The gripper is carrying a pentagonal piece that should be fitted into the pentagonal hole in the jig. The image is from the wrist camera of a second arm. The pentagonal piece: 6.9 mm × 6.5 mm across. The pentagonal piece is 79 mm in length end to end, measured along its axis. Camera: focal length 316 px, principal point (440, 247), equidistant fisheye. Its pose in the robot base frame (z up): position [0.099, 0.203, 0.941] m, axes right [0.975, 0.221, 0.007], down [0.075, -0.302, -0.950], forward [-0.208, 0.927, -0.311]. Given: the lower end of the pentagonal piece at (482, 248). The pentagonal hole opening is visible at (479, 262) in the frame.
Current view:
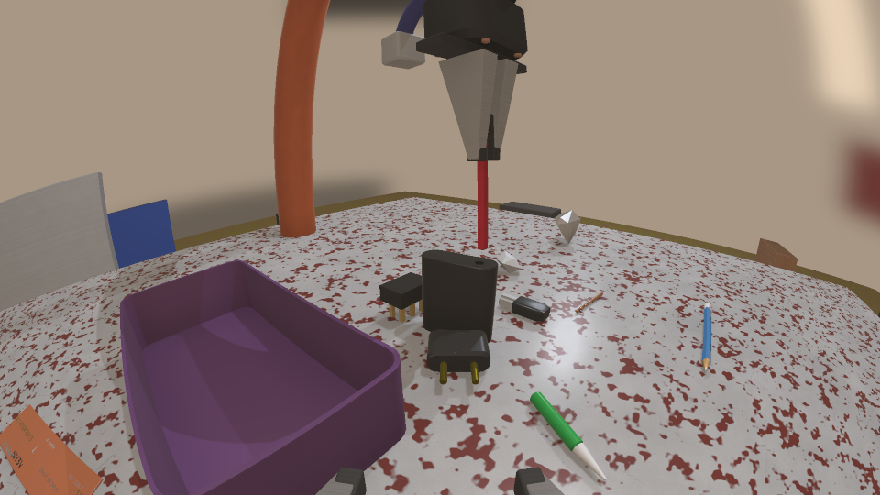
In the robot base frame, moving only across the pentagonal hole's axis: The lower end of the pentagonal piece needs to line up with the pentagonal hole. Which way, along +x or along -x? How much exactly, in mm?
-x, 2 mm
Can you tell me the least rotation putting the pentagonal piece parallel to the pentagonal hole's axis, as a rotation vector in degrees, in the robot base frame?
[0, 2, 0]
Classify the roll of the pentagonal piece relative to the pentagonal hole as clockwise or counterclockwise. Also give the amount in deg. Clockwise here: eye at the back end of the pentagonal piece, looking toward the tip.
Can't tell exactly from this view: somewhere between 55° clockwise and 10° clockwise. I'd look again from closer, or from another side.
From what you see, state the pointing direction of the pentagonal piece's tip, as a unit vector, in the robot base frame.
[0.04, 0.00, -1.00]
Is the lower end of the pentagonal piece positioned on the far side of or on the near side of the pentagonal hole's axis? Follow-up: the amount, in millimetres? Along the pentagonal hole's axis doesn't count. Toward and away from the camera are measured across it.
Near side, 5 mm
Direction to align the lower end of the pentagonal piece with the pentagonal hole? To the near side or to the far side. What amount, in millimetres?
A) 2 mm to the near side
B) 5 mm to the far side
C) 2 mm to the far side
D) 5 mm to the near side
B
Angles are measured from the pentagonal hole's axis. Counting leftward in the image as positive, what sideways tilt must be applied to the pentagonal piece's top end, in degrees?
-2°
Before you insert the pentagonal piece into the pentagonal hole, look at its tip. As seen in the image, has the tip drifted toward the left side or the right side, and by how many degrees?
The right side, 2 degrees
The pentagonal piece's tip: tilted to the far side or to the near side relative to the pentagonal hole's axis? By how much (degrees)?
0°
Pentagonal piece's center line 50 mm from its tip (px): (482, 172)
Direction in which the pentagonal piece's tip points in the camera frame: [0.04, 0.95, 0.31]
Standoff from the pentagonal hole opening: 12 mm
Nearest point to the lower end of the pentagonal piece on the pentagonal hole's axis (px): (480, 246)
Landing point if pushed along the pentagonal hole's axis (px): (481, 265)
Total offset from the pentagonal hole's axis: 5 mm
